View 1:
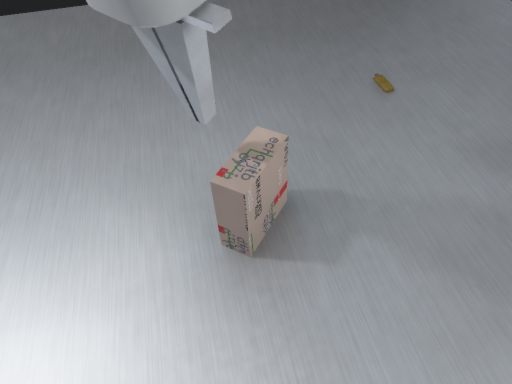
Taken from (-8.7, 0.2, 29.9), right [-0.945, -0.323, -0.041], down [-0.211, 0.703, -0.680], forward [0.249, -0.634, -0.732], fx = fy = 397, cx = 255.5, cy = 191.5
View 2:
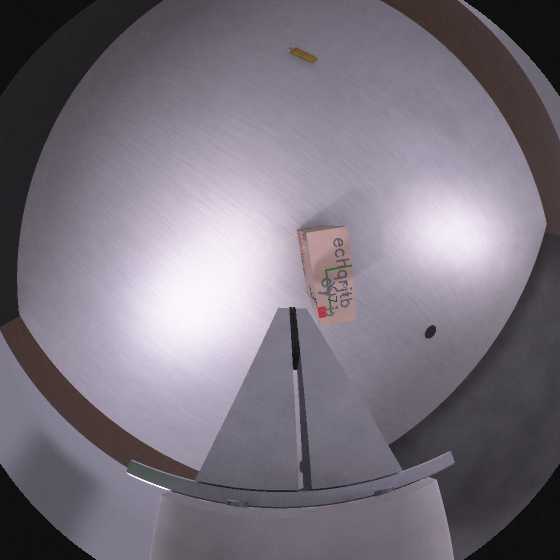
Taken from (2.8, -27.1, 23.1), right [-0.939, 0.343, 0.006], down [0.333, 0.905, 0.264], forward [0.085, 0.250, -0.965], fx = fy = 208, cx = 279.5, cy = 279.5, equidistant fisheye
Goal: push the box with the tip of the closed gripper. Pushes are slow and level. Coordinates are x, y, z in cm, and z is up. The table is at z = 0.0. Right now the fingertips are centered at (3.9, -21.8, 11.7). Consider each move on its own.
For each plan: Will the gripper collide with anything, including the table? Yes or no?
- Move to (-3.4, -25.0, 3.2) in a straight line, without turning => Yes
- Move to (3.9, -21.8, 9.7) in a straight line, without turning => No
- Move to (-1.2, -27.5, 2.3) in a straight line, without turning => Yes
